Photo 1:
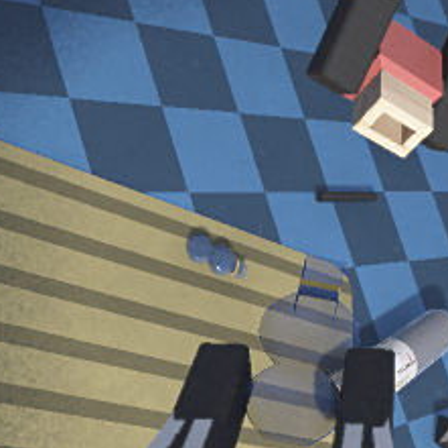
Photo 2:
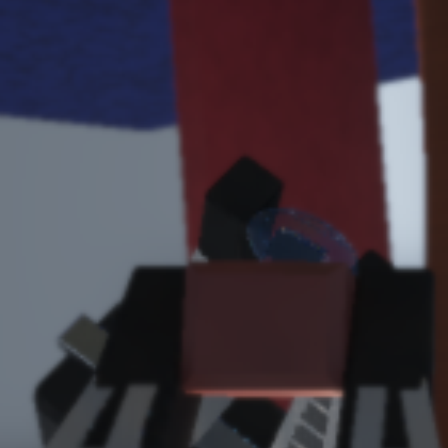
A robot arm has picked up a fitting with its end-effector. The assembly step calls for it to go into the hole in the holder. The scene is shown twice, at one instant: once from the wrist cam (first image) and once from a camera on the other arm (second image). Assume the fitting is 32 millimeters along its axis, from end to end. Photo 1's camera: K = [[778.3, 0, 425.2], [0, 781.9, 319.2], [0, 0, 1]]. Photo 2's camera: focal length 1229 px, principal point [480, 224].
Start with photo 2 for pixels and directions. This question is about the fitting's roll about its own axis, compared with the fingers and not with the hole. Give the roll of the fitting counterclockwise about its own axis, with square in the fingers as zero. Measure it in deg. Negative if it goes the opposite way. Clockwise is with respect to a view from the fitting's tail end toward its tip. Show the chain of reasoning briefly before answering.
Across its tip, its midline runs from [270, 241] to [315, 267]
Square in the fingers, that would run from [271, 238] to [313, 269]
So it's rolled about 7° clockwise
Answer: -7
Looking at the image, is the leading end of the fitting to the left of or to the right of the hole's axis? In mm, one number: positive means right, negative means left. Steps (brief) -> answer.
Tip at [292, 254], hole at [295, 345]
Gap along the axis ≈ 24.1 mm
Pushed straight in, it lands at [264, 221]
Its miss has a component of 34.6 px left
Scale that way ≈ 9.03 px/mm
Offset = 34.6 / 9.03 = 3.8 mm
Answer: -3.8
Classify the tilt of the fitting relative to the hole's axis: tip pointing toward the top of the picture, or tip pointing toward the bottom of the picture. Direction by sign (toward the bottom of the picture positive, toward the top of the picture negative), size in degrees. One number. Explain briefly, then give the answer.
Tip at [292, 254]
30 mm back along its center line: [312, 245]
If it were straight, that would be at [318, 284]
The difference has a component of 38.3 px toward the top of the picture
At about 6.36 px/mm, that's 38.3 / 6.36 = 6.0 mm
Its tail end leans asin(6.0 / 30) = 12° that way, so its tip points toward the bottom of the picture
Answer: +12
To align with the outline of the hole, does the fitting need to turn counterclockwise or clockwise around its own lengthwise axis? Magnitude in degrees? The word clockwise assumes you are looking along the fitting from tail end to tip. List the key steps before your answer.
Across its tip, its midline runs from [270, 241] to [315, 267]
Matched to the hole, that would run from [266, 254] to [318, 254]
So it's rolled about 29° counterclockwise
Answer: clockwise, 29°
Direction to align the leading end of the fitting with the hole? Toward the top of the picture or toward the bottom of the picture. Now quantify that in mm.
down, 13.9 mm
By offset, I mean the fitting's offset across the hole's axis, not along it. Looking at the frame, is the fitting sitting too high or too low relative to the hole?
Too high
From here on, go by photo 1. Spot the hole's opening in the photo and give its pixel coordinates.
[392, 130]
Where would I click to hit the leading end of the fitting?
[325, 263]
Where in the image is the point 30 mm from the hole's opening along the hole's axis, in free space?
[390, 258]
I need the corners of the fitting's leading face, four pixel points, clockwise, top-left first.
[306, 253], [345, 261], [344, 272], [306, 265]
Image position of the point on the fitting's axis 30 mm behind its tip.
[288, 426]
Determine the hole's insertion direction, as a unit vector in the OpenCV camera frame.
[-0.01, -0.82, 0.57]
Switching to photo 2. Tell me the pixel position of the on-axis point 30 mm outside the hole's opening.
[324, 363]
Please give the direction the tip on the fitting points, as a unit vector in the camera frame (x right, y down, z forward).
[0.05, 0.02, -1.00]
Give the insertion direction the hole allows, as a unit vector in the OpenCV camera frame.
[0.02, -0.18, -0.98]
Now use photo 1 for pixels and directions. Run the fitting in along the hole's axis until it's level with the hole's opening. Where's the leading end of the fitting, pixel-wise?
[333, 164]
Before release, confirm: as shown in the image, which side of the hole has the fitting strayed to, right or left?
Left
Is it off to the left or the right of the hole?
left
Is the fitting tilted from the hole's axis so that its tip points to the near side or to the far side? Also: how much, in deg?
near side, 9°
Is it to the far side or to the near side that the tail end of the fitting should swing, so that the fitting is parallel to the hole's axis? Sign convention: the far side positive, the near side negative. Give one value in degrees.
-9
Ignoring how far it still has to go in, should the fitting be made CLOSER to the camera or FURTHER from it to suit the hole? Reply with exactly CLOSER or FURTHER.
CLOSER
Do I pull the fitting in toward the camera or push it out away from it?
Pull it in toward the camera, 9.5 mm.
